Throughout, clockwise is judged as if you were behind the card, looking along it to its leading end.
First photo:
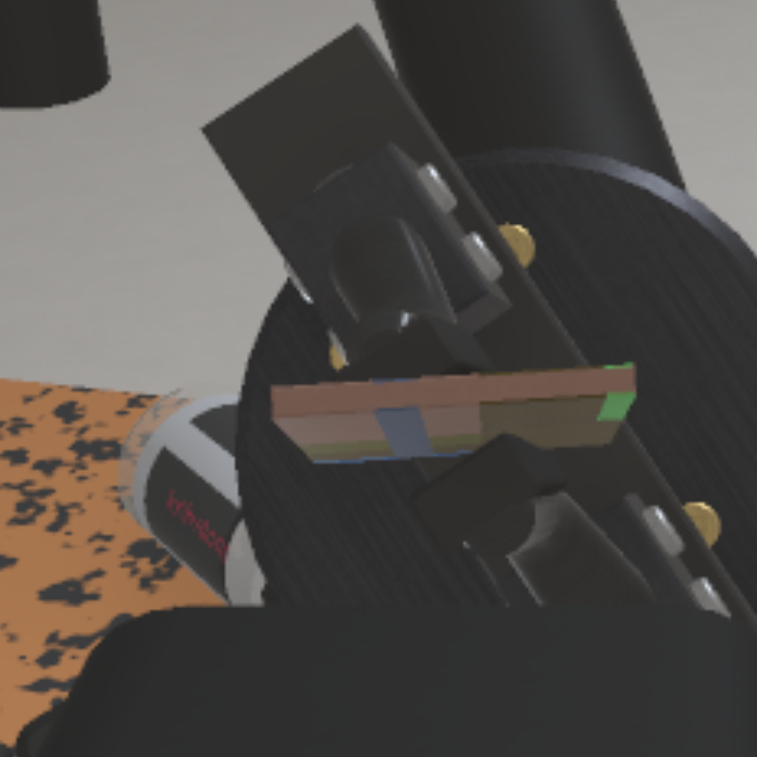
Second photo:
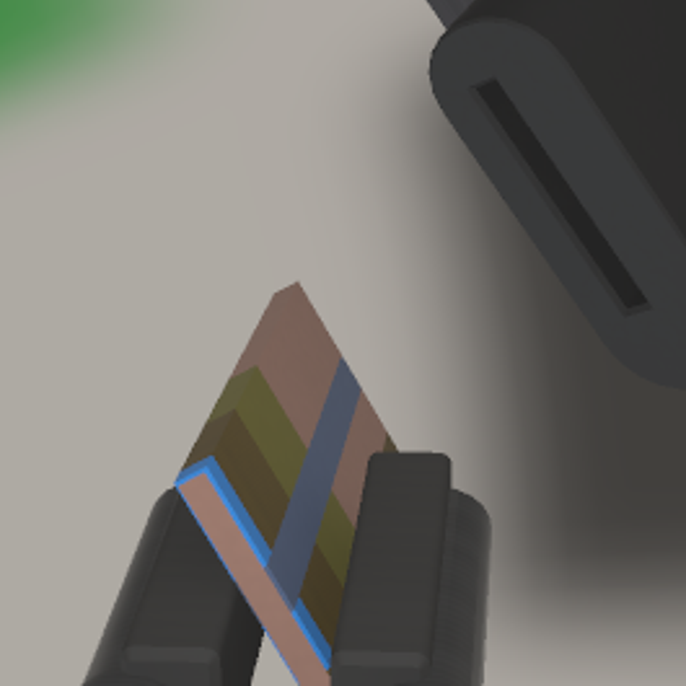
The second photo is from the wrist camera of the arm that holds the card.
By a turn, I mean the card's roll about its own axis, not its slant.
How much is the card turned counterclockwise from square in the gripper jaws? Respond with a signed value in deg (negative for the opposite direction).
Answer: 30
